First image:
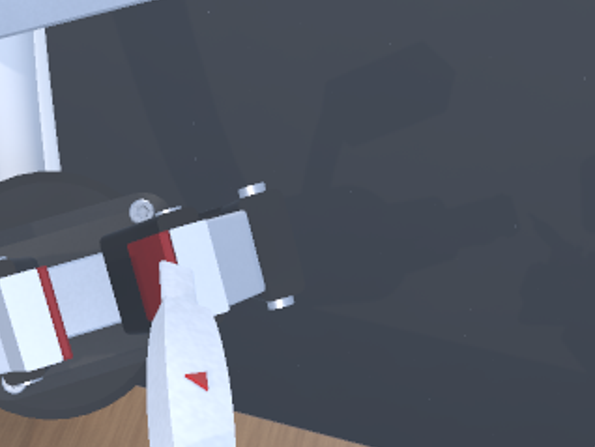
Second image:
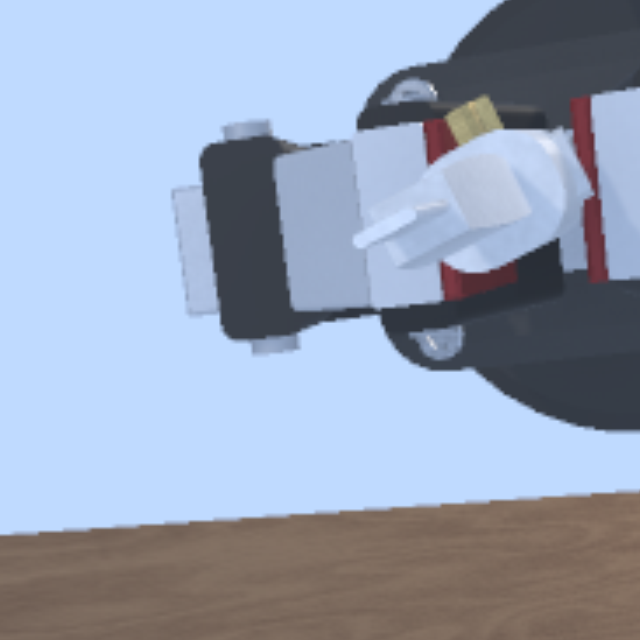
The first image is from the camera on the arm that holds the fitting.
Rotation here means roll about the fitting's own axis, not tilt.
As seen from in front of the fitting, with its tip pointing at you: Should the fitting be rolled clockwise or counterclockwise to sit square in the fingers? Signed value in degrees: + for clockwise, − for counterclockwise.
19.8

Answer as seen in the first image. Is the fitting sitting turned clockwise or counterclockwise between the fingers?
Clockwise
